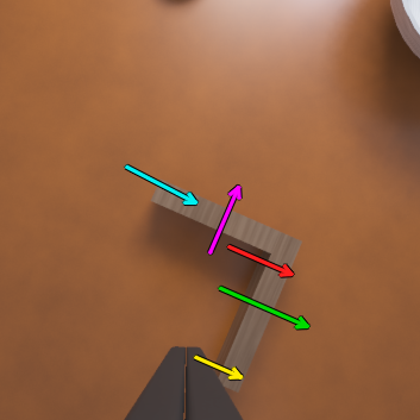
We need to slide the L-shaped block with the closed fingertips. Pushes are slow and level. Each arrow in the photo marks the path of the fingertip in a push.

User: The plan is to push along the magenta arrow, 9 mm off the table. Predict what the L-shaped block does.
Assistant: It slides, and turns clockwise by about 15° (seen from above).
